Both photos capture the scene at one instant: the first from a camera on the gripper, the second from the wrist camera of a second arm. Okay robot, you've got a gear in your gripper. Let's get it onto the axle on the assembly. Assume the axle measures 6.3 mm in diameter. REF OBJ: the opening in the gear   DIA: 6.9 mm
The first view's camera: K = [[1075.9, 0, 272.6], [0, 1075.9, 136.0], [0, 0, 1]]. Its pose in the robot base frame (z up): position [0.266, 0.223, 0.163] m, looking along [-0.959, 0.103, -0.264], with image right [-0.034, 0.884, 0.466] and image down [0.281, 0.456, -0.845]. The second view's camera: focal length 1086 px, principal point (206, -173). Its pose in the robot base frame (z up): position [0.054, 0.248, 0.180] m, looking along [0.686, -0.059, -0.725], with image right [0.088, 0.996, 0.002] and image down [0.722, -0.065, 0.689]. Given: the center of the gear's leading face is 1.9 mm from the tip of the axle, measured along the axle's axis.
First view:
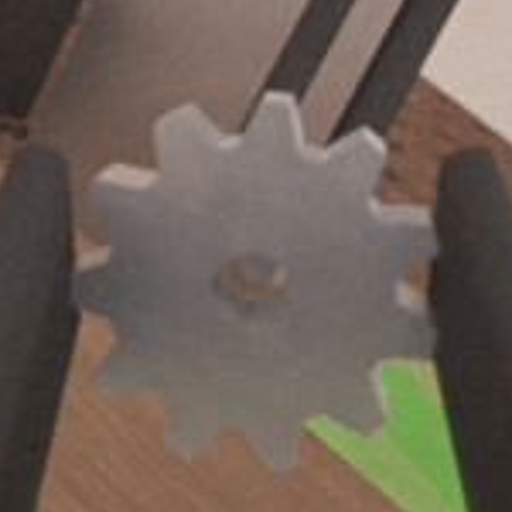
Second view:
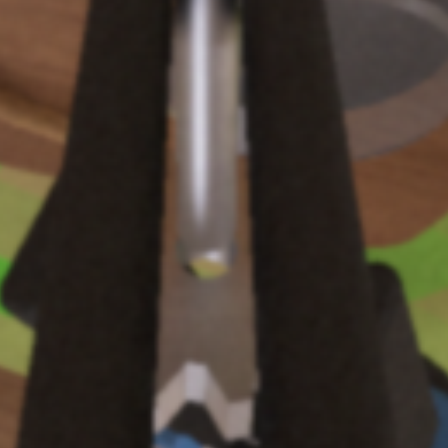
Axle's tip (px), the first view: (259, 264)
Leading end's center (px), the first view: (258, 267)
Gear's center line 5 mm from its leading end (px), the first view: (253, 282)
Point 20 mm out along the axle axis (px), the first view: (252, 309)
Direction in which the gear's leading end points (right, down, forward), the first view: [0.08, -0.15, 0.99]
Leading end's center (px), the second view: (206, 248)
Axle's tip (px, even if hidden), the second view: (206, 236)
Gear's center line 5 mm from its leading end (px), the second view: (205, 272)
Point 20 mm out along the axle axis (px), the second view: (206, 345)
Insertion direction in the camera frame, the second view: [0.00, -0.85, -0.52]
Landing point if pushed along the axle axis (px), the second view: (206, 237)
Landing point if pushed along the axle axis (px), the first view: (259, 263)
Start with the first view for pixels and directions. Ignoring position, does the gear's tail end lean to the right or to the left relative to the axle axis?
Left
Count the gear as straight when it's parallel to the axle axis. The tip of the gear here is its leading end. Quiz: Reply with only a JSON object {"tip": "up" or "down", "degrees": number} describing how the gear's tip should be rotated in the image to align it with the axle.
{"tip": "down", "degrees": 5}
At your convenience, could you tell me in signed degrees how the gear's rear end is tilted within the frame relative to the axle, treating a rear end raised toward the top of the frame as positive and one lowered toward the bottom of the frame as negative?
-5°
